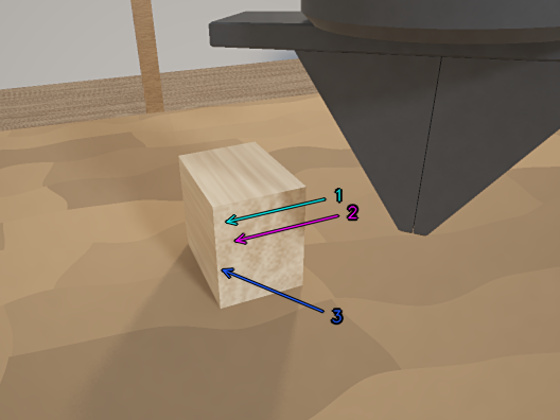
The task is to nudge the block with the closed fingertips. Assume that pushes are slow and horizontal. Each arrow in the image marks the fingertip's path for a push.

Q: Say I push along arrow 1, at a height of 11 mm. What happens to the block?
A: It slides, and turns counterclockwise by about 45° (seen from above).
